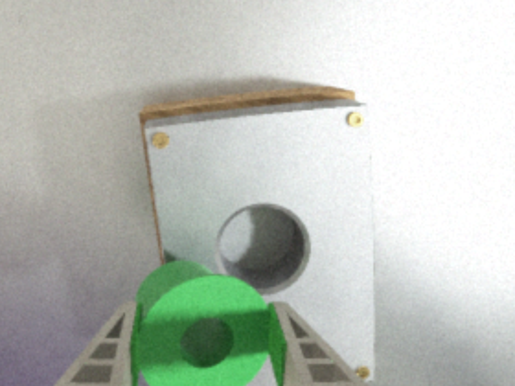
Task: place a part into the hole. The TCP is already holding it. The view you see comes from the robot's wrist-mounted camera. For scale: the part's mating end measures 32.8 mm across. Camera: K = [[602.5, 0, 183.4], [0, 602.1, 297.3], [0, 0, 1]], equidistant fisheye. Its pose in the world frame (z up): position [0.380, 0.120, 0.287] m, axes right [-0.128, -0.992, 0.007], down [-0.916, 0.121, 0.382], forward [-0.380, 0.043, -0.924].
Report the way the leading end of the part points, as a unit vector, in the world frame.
[0.03, 0.26, -0.96]
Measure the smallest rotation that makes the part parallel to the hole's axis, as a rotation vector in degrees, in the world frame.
[-15, 2, 0]
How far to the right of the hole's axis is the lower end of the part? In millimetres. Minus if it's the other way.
-33.9
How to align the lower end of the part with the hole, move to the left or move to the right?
Right
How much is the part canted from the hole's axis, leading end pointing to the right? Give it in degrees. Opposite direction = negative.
-15
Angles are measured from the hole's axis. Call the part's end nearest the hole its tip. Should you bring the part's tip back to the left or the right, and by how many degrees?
The right, 15°
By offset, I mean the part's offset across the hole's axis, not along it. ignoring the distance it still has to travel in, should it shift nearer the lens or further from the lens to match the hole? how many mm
nearer the lens, 7.3 mm
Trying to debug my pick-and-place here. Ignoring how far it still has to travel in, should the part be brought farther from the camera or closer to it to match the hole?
Closer
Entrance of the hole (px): [263, 250]
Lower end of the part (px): [179, 304]
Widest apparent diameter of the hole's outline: 87 px
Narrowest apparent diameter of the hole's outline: 81 px
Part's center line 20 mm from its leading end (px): [195, 327]
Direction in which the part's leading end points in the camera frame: [-0.27, -0.37, 0.89]
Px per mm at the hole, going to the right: 2.6
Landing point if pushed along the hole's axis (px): [179, 284]
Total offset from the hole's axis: 34.7 mm
